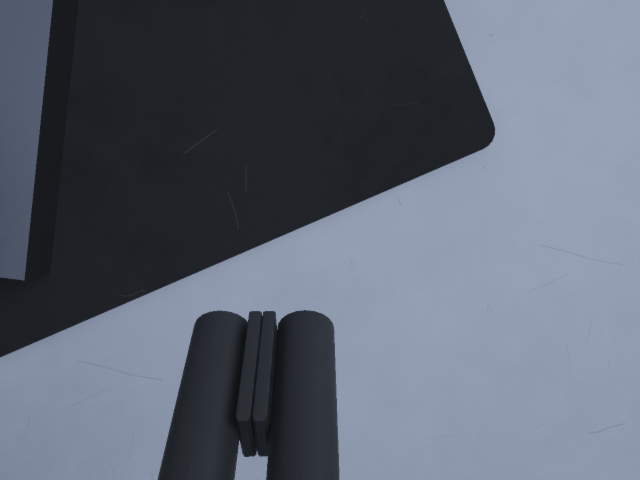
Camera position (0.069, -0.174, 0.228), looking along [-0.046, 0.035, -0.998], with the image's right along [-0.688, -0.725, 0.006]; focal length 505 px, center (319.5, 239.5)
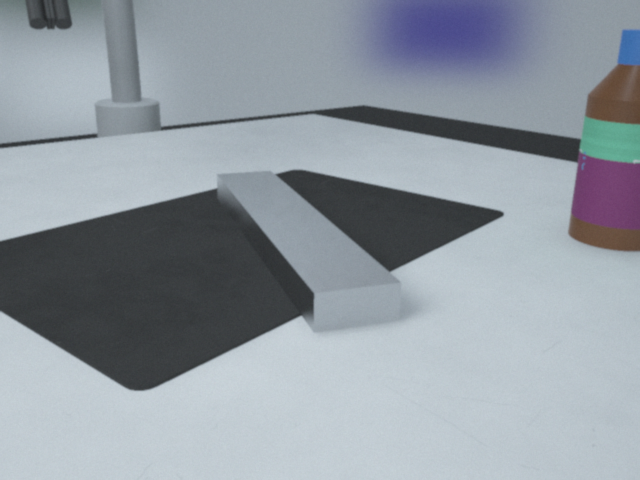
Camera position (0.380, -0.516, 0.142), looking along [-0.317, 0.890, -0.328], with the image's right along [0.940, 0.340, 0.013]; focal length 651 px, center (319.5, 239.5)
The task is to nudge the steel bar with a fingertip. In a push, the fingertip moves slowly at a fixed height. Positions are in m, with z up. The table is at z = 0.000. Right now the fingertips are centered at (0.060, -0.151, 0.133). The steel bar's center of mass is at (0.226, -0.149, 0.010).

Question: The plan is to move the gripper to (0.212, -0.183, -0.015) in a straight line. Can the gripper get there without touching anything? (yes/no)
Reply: no
